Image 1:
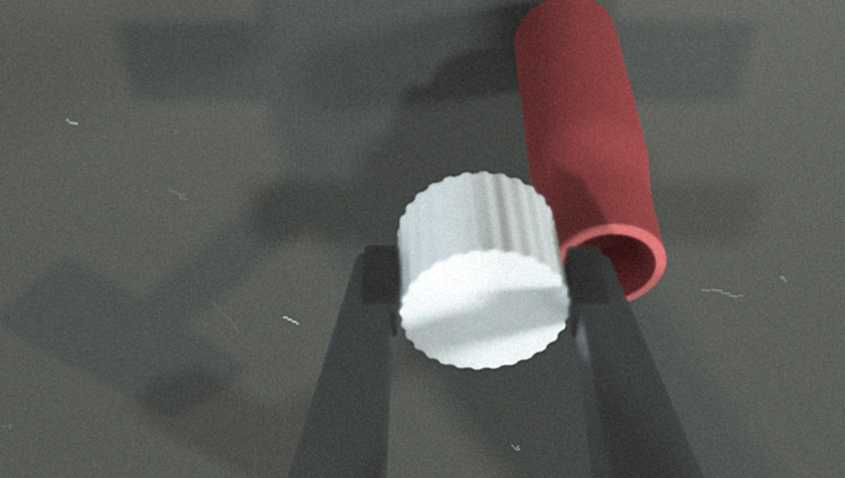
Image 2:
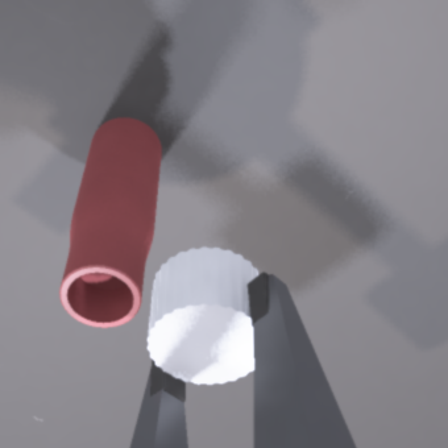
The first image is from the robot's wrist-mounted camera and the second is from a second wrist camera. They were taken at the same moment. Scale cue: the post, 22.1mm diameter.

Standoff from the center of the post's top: 6.0 mm
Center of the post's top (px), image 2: (100, 298)
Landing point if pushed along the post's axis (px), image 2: (207, 274)
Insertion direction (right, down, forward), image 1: [0.01, -0.69, 0.73]

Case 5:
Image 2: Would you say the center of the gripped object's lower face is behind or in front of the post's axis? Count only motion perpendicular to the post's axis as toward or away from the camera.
In front

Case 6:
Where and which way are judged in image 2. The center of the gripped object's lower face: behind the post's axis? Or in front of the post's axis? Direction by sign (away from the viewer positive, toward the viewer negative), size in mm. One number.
-11.6
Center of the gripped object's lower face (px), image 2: (207, 289)
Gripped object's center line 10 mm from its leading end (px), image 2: (207, 317)
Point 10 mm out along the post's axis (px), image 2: (95, 324)
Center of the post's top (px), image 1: (608, 268)
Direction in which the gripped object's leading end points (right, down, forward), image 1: [-0.04, -0.67, 0.74]
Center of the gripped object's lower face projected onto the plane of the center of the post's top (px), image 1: (474, 210)
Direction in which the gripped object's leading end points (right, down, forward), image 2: [0.05, -0.70, 0.71]

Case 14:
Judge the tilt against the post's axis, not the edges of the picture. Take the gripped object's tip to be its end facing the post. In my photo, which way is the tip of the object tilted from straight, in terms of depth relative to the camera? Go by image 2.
Toward the camera

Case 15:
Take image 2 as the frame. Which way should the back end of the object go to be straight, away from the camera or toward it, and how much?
Toward the camera, 3 degrees.
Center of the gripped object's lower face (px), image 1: (475, 233)
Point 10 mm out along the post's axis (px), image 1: (615, 306)
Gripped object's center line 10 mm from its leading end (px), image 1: (480, 272)

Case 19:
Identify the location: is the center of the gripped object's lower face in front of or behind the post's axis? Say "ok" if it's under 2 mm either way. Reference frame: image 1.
In front

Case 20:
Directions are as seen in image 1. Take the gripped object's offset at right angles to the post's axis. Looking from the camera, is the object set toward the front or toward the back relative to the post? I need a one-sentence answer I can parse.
It is set toward the front.
